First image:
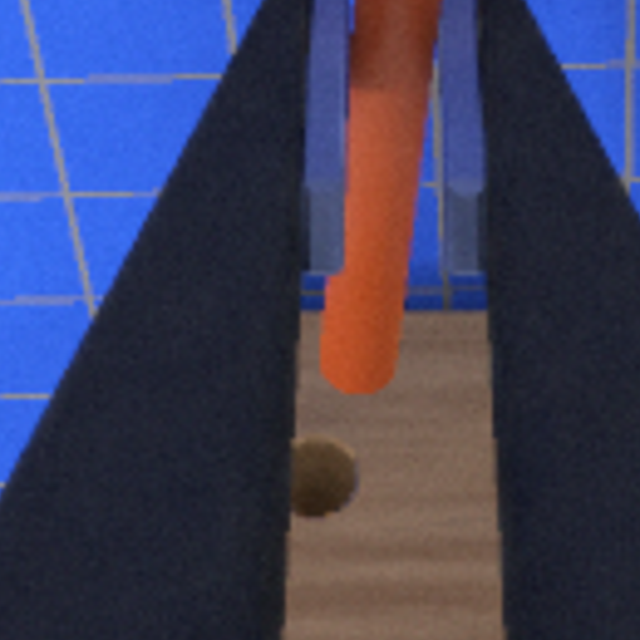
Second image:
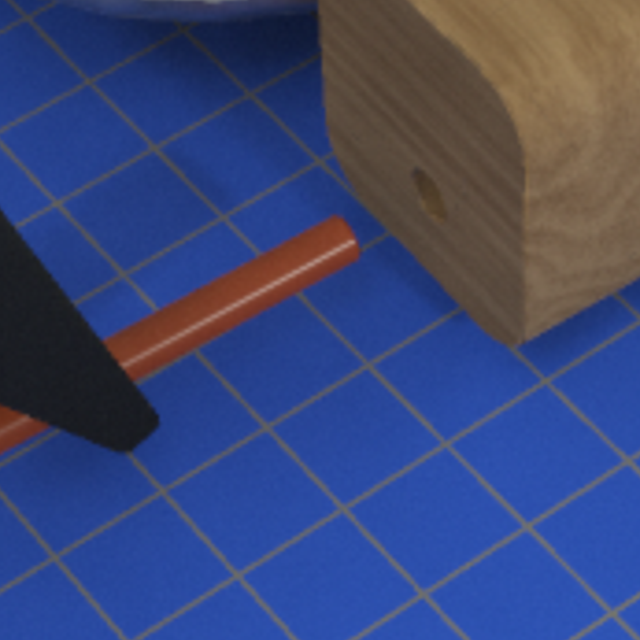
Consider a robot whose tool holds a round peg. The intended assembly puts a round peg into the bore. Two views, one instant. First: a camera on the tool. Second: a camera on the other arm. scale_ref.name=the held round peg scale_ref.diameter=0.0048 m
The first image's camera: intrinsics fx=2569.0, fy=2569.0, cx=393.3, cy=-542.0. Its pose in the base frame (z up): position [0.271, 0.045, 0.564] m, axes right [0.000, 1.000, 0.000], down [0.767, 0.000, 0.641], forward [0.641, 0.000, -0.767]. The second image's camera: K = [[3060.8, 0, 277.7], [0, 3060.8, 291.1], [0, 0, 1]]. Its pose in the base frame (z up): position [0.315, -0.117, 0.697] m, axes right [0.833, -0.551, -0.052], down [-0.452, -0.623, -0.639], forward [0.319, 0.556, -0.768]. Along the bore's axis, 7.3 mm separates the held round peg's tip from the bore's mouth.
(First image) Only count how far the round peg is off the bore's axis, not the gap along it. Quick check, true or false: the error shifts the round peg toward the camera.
False
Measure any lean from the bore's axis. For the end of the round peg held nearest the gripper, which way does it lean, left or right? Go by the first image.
right
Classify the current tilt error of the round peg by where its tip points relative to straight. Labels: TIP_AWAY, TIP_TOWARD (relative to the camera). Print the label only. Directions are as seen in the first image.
TIP_TOWARD
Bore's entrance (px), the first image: (315, 475)
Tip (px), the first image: (357, 365)
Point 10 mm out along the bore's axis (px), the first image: (312, 389)
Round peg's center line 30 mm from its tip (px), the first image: (395, 20)
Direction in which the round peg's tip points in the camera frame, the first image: [-0.08, 0.83, 0.55]
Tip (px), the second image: (349, 235)
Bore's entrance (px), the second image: (428, 195)
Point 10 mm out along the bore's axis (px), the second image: (340, 243)
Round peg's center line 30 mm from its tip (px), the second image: (70, 386)
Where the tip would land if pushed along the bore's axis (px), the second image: (413, 201)
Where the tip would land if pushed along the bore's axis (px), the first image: (358, 427)
